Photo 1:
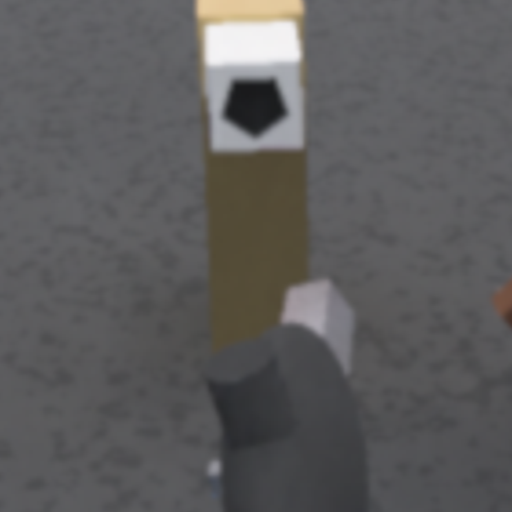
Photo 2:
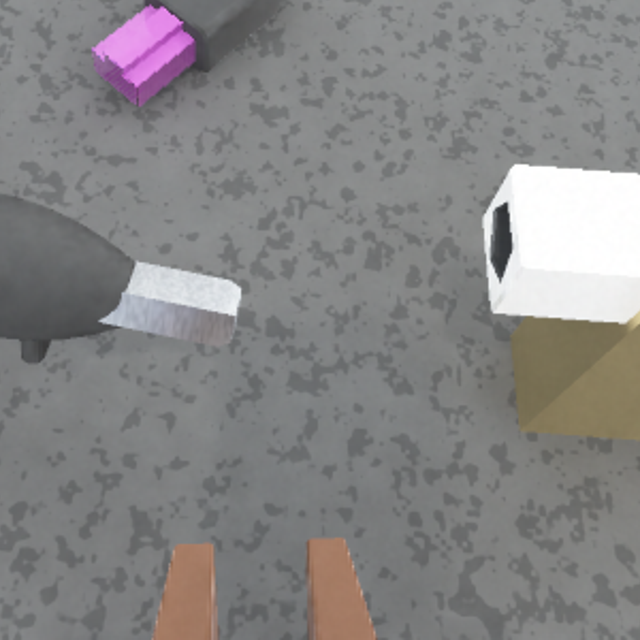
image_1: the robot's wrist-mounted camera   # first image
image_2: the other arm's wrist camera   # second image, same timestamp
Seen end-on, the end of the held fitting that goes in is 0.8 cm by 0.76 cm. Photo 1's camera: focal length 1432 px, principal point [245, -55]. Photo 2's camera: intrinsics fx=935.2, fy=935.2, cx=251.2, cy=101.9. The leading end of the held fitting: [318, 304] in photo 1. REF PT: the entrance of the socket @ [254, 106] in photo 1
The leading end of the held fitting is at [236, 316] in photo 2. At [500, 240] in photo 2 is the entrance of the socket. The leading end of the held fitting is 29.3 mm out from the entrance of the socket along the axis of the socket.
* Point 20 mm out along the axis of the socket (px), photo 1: [258, 166]
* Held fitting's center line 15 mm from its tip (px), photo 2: [117, 291]
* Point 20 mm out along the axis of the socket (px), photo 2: [326, 226]
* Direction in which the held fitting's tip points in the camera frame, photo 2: [0.98, 0.19, -0.07]
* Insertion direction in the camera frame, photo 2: [1.00, 0.08, 0.01]
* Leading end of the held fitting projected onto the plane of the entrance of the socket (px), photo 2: [474, 334]
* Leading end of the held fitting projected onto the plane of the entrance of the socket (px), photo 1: [303, 196]

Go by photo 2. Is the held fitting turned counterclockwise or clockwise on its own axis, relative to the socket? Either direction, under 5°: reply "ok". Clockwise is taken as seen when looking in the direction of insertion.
Counterclockwise

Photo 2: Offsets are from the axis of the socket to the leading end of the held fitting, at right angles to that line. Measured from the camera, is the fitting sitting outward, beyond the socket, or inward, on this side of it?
Outward

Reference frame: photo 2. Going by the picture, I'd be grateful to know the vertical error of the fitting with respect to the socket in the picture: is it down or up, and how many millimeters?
Down, 11.2 mm

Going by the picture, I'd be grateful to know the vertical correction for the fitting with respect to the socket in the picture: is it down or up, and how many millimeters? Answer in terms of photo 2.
Up, 11.2 mm

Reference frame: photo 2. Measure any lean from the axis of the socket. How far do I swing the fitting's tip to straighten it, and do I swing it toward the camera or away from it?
3°, away from the camera

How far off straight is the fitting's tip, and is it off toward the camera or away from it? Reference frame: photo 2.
3°, toward the camera

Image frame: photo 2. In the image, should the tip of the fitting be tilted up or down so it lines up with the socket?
up

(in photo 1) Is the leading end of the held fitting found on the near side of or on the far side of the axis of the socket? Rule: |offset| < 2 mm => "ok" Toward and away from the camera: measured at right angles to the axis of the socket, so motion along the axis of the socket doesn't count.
Far side

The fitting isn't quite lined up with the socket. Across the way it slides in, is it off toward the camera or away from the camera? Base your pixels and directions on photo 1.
away
